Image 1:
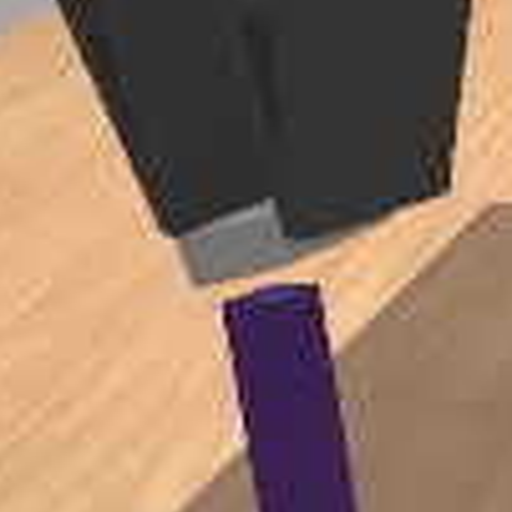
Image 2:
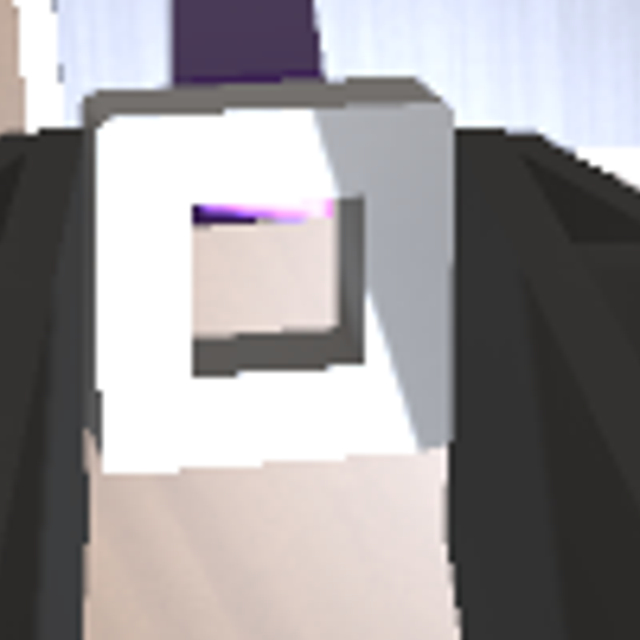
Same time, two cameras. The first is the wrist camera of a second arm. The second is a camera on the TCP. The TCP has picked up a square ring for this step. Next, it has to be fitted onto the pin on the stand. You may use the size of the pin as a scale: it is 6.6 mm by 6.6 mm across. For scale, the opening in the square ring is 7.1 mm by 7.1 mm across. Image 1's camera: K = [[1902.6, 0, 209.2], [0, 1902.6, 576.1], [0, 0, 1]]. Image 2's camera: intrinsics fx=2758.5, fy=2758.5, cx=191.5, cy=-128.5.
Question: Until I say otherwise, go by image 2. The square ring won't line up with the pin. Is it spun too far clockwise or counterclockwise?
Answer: It's spun 4° too far clockwise.

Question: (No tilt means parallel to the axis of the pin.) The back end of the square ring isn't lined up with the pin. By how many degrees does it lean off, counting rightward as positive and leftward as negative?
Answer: +11°

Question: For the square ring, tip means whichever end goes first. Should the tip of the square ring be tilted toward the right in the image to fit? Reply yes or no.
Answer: yes

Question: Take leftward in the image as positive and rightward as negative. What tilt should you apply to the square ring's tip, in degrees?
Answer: -11°

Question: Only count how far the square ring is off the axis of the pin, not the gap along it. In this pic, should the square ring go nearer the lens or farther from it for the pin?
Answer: Nearer

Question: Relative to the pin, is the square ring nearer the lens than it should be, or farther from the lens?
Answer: Farther

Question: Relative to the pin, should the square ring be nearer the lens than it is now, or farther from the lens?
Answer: Nearer

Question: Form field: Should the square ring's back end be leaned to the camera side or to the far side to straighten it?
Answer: The back end should be leaned 3° to the far side.

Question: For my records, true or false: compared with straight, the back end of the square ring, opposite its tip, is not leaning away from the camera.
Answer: True
